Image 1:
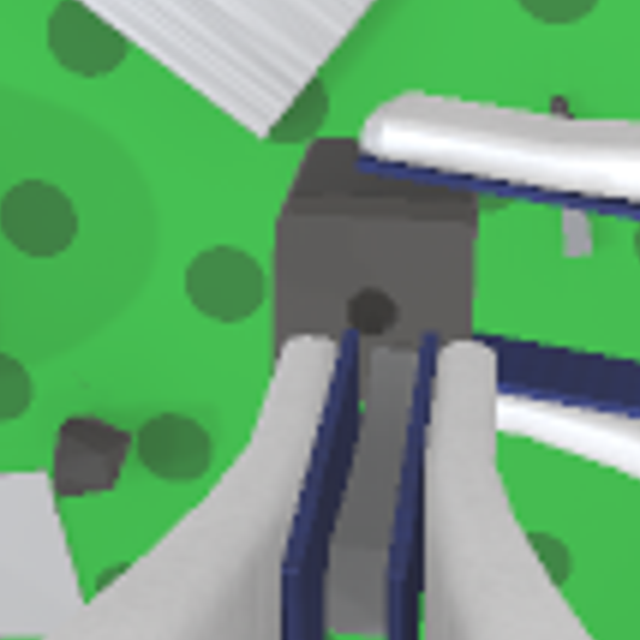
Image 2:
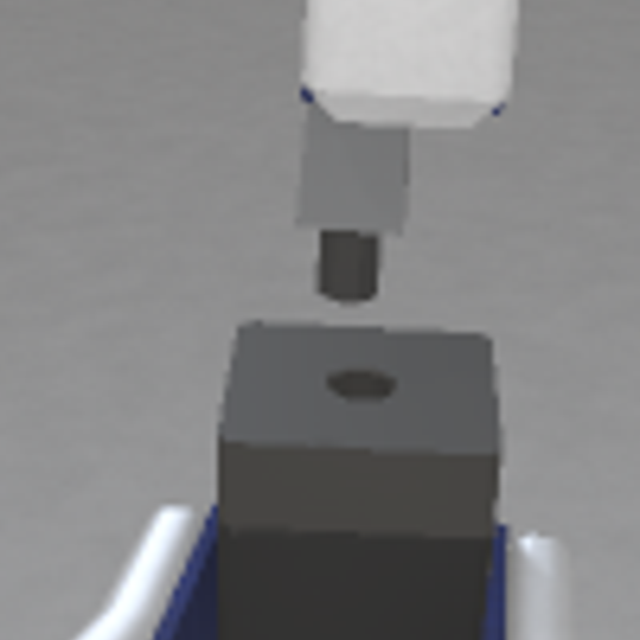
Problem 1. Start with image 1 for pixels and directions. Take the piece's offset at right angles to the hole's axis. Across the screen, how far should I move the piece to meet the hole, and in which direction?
3.1 mm to the left

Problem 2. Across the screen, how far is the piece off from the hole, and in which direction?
3.1 mm to the right

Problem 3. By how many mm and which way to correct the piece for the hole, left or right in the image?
3.1 mm left

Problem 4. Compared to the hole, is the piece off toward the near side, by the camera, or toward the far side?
Toward the far side, 0.8 mm.

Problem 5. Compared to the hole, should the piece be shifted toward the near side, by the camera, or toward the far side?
Toward the near side, 0.8 mm.

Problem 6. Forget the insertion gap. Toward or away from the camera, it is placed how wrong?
Too far away from the camera
